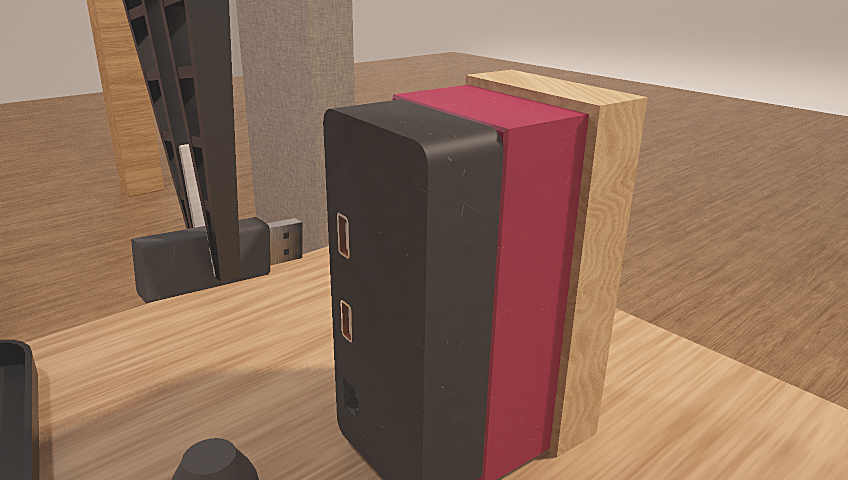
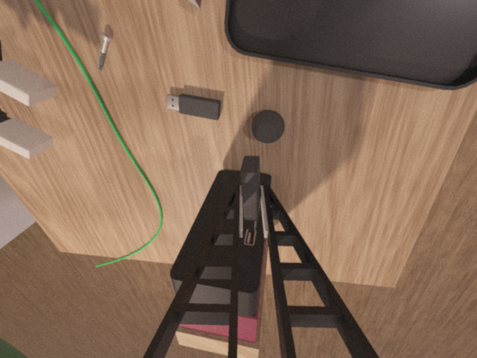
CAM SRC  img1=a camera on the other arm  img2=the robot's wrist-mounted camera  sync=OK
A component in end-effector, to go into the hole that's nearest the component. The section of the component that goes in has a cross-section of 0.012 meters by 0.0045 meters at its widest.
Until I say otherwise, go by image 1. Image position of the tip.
(299, 238)
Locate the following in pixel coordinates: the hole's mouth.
(343, 235)
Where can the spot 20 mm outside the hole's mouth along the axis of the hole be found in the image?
(286, 250)
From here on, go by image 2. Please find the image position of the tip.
(252, 224)
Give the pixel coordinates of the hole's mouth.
(250, 236)
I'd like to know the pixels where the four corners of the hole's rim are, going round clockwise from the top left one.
(247, 229), (255, 230), (252, 244), (245, 243)
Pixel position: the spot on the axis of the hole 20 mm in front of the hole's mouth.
(251, 215)
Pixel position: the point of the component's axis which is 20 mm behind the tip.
(251, 202)
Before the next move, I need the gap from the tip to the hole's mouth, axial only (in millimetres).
14.6
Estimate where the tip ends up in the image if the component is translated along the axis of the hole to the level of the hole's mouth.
(252, 239)
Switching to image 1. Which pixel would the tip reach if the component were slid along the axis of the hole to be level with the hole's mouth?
(340, 227)
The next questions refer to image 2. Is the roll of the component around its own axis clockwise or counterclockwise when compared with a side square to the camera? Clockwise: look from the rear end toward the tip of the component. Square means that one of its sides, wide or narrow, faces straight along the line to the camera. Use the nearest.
Clockwise
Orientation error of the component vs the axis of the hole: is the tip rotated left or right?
Right
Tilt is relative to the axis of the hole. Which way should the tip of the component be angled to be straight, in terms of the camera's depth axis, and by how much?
Toward the camera, 3.6°
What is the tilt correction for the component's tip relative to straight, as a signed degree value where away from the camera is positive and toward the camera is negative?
-3.6°
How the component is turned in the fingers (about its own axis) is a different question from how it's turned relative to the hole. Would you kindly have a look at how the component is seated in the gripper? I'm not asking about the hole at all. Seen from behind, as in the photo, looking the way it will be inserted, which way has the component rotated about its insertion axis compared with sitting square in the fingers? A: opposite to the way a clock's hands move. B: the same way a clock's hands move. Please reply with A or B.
B
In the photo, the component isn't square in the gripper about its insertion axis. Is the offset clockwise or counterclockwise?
Clockwise
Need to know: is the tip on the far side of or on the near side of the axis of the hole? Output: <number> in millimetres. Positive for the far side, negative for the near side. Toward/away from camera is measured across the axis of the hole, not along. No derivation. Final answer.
-2.4
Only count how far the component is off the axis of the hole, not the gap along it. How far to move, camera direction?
2.4 mm away from the camera.
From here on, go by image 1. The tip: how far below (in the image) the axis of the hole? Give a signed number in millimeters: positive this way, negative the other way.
-2.7
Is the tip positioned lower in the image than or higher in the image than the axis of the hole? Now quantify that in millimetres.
2.7 mm higher
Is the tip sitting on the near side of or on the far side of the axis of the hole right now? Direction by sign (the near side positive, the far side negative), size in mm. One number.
-0.6
